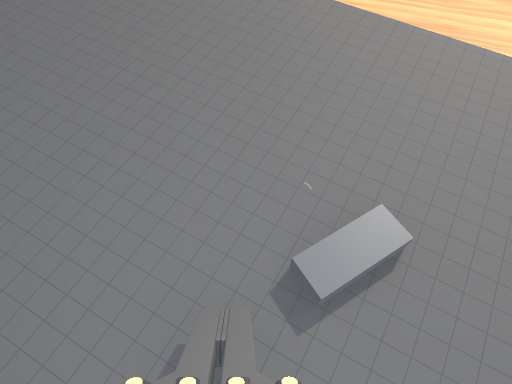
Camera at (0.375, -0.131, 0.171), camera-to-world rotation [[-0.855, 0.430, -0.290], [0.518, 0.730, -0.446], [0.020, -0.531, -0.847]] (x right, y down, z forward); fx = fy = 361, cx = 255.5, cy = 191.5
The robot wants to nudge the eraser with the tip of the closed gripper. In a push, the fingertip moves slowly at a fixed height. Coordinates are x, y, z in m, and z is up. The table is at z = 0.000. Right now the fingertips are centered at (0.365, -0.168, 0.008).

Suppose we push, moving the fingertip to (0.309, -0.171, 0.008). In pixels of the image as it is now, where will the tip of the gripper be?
(322, 253)

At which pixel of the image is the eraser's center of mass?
(350, 252)

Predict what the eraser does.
It slides, and turns clockwise by about 10° (seen from above).

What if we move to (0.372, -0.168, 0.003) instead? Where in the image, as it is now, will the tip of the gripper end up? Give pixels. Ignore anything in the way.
(210, 332)

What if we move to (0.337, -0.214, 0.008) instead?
(229, 212)
